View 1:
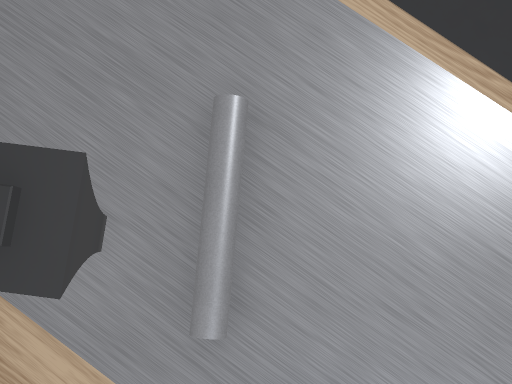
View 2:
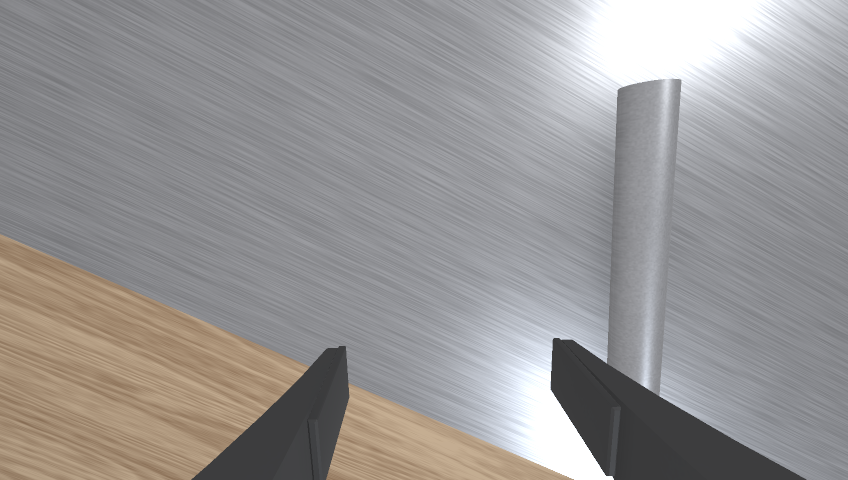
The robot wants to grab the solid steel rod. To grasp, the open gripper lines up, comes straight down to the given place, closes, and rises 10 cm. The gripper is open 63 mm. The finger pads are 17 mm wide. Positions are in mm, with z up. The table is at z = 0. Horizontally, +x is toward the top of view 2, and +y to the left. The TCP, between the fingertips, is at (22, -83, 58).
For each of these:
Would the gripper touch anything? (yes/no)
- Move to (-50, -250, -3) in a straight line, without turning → yes
